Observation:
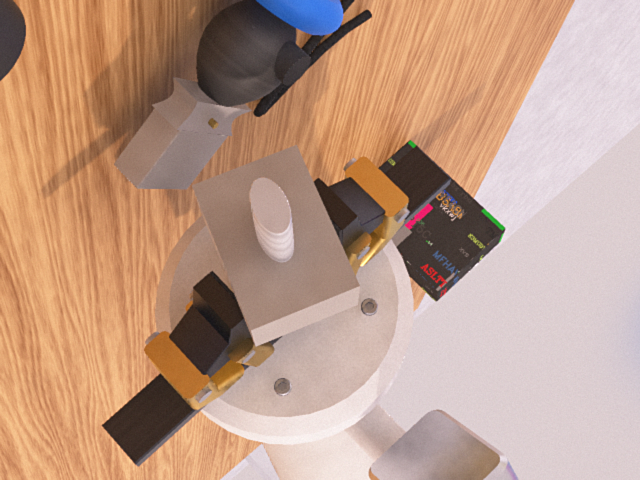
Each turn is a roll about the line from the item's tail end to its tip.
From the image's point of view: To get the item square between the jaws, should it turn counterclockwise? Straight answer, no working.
yes
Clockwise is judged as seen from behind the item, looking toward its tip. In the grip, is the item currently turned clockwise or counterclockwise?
counterclockwise
